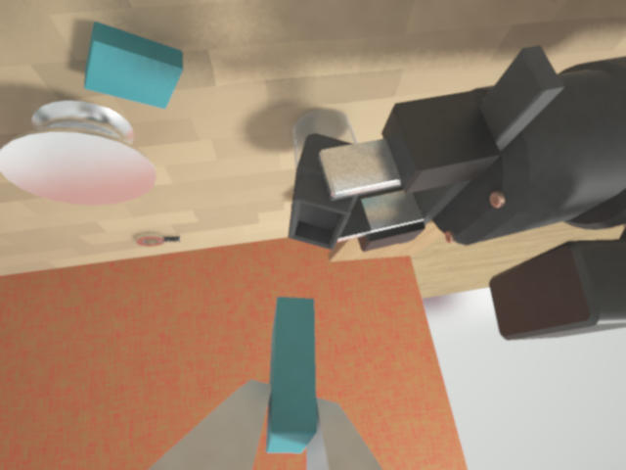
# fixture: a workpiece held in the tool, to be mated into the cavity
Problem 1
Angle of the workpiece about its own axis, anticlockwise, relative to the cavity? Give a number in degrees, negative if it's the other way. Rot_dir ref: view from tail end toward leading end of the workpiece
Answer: 0
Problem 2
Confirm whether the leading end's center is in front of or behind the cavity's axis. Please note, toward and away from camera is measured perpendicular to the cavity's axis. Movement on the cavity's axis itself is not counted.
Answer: In front
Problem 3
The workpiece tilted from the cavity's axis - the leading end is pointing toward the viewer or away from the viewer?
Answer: Away
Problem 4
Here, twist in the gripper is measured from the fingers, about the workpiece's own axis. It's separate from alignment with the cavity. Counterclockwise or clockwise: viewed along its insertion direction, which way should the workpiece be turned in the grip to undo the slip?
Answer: It should be turned clockwise in the grip.
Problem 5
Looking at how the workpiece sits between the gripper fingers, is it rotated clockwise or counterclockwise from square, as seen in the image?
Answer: Counterclockwise
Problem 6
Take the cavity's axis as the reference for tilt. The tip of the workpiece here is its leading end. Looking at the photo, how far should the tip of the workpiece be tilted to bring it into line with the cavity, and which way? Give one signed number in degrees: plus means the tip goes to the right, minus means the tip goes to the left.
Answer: 13°
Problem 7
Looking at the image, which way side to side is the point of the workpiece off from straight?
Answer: Left
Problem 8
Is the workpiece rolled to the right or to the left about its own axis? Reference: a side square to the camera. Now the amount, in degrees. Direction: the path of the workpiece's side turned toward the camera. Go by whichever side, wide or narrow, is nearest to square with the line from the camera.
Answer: 5 deg right
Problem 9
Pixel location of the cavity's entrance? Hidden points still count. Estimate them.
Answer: (315, 227)
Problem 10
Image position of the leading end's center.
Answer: (291, 318)
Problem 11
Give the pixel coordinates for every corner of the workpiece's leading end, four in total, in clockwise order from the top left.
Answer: (278, 296), (312, 298), (301, 336), (272, 334)
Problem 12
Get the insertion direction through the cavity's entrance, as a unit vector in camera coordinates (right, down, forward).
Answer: [0.25, -0.90, 0.36]
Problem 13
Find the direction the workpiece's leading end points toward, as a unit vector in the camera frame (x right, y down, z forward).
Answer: [-0.01, -0.80, 0.60]
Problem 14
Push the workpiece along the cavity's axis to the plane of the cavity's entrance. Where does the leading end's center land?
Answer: (317, 223)
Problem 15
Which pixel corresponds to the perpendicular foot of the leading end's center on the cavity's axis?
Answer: (289, 319)
